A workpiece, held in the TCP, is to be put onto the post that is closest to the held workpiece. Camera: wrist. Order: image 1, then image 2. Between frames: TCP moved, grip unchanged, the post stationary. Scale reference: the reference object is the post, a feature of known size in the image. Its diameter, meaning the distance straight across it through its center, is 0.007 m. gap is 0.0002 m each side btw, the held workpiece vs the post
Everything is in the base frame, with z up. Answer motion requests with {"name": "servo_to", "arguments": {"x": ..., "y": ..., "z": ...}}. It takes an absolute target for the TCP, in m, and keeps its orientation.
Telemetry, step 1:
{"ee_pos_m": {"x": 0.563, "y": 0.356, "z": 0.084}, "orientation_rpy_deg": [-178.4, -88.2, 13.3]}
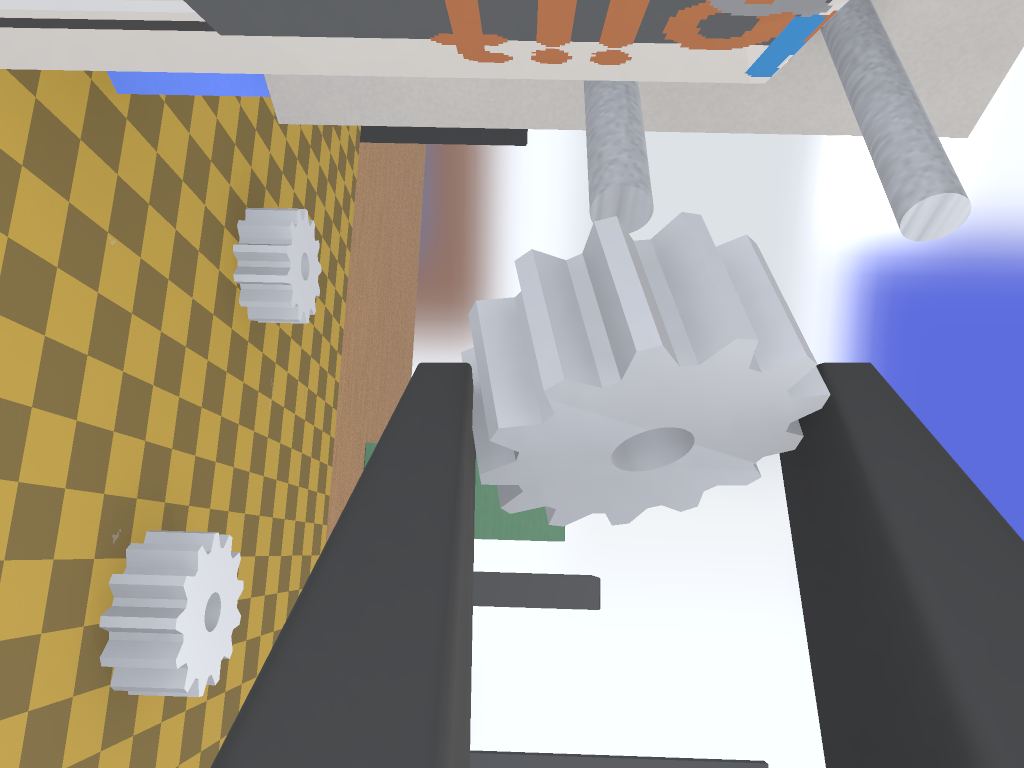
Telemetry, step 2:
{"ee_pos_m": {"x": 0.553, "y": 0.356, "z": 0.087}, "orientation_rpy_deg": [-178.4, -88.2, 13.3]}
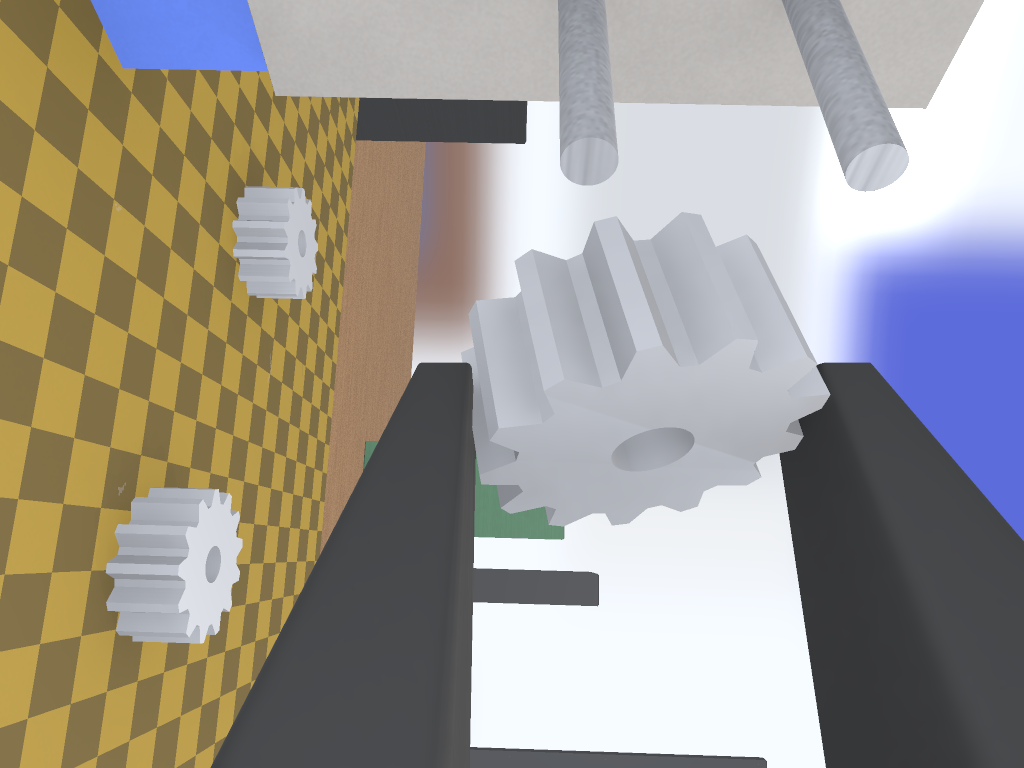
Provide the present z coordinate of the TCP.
0.087

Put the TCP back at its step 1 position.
{"name": "servo_to", "arguments": {"x": 0.563, "y": 0.356, "z": 0.084}}
